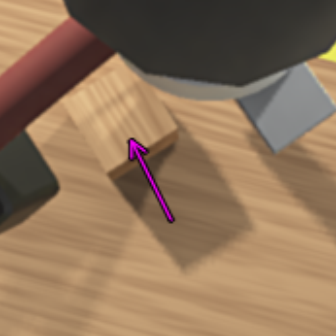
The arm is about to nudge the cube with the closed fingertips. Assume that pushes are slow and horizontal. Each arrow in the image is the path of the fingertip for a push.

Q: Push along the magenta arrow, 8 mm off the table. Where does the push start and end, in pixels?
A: From [171, 220] to [131, 141]

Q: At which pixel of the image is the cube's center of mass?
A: [122, 121]

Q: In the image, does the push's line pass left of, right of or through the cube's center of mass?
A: Through it

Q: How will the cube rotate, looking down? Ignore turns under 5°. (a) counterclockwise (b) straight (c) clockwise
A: b
